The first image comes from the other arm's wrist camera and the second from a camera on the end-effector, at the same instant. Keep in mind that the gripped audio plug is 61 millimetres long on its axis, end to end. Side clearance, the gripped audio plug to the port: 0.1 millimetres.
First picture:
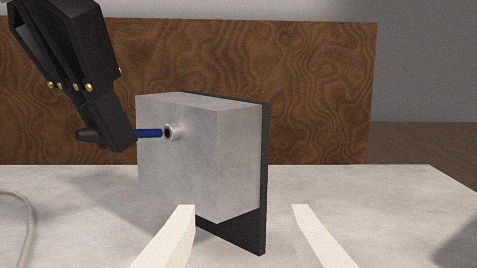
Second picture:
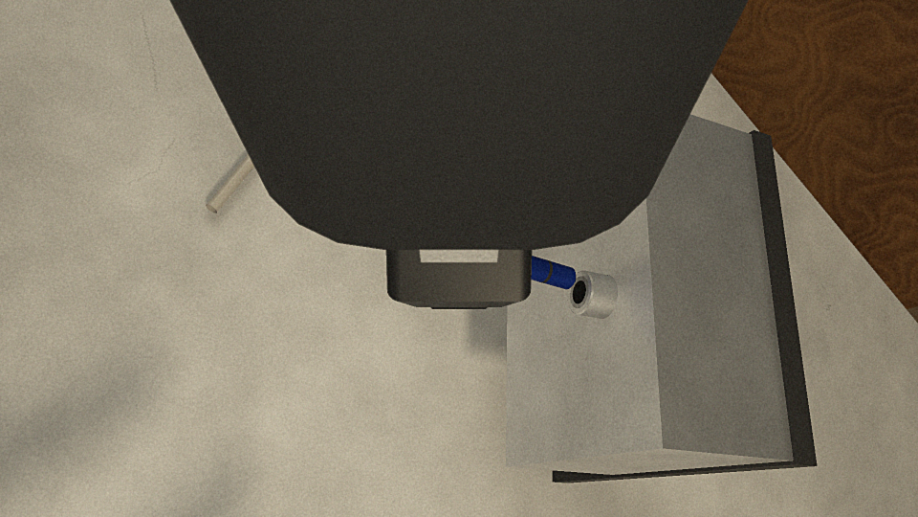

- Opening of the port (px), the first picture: [167, 133]
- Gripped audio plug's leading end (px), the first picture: [161, 132]
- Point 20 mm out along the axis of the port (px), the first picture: [142, 137]
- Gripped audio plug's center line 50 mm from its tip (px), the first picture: [93, 134]
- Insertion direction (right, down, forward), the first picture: [0.71, -0.14, 0.69]
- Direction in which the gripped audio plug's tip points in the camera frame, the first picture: [0.72, -0.02, 0.69]
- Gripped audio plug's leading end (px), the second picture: [571, 279]
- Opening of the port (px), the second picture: [579, 292]
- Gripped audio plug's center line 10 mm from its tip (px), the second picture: [542, 270]
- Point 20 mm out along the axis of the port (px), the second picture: [516, 280]
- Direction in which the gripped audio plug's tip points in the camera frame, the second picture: [0.85, 0.24, 0.47]
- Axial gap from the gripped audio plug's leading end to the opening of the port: 2.6 mm
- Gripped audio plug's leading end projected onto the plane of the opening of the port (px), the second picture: [578, 280]
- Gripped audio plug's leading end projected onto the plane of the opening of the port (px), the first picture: [164, 132]
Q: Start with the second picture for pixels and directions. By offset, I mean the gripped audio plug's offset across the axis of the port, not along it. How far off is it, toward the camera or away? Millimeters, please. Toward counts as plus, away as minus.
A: -1.3 mm
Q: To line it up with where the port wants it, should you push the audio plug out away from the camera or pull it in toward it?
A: Pull in
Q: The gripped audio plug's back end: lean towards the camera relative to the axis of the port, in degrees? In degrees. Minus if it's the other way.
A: 5
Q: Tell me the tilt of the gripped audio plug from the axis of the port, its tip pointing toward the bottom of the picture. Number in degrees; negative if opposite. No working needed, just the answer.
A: 4
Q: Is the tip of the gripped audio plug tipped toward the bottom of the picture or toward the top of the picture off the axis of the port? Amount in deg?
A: Down, 4°
